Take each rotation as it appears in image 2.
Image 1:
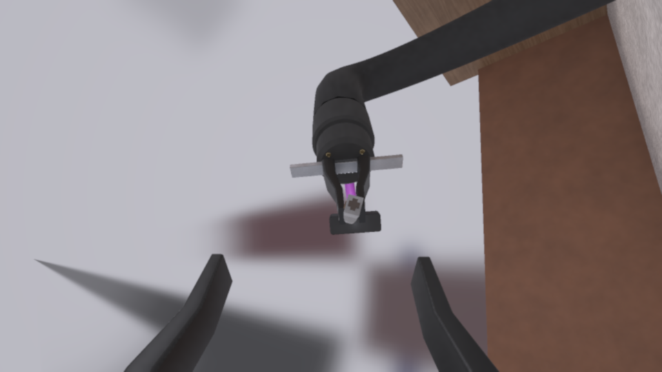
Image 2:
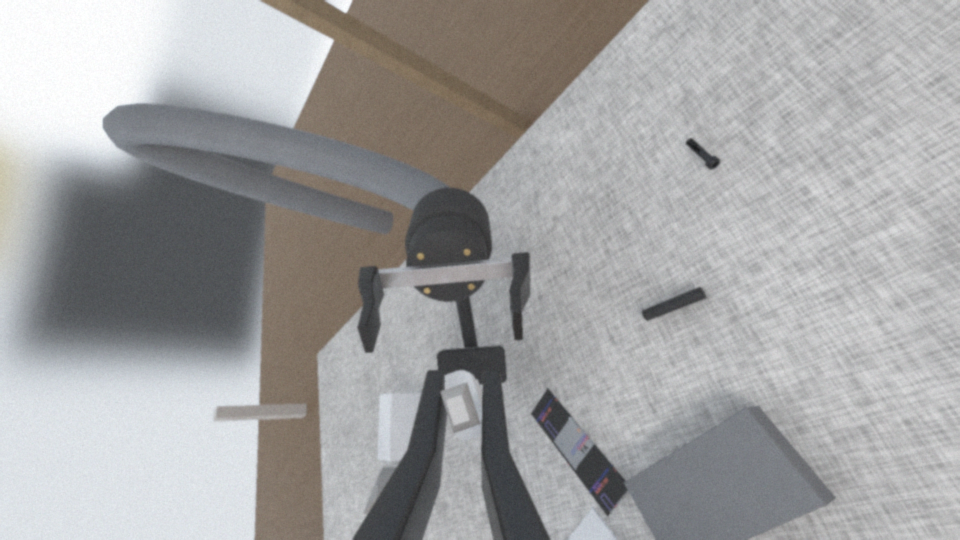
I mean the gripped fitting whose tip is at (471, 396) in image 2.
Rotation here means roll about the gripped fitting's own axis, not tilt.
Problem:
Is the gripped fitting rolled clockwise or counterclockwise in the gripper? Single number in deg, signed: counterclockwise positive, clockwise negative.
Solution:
19
